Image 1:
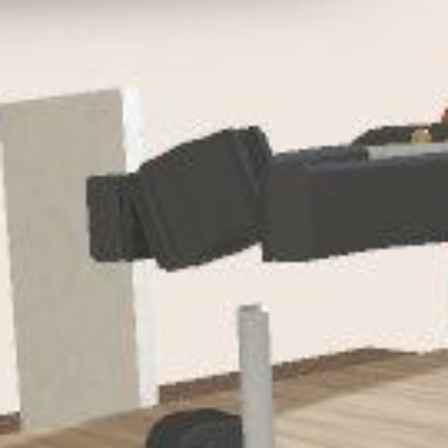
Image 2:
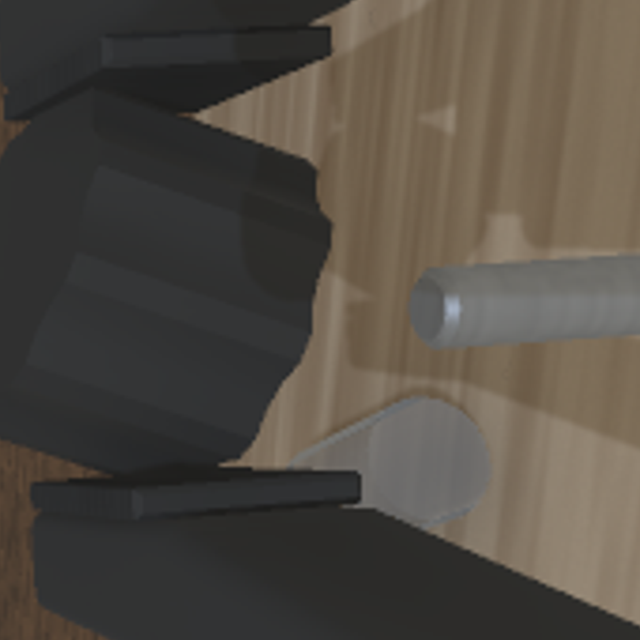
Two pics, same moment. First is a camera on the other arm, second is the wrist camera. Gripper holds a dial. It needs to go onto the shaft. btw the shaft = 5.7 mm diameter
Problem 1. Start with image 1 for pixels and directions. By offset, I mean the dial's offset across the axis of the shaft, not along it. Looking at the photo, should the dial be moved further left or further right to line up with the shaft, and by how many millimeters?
Further right, 3.7 mm
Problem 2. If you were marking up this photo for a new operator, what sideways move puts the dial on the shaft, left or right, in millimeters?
Right, 3.7 mm
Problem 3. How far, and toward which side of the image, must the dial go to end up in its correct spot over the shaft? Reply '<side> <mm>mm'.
right 3.7mm
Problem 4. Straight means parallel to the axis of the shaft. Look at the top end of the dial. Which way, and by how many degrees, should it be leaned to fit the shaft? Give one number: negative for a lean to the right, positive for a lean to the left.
-17°
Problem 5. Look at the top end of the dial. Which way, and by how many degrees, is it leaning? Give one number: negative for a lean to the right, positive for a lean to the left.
+17°
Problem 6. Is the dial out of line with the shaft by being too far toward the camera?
Yes
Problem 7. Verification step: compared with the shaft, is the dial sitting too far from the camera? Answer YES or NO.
NO
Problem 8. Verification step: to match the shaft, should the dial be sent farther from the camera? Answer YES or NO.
YES
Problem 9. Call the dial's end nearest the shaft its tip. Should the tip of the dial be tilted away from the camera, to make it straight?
Yes
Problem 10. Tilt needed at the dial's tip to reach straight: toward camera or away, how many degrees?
Away, 13°
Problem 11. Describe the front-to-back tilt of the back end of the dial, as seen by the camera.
Leaning away from the camera
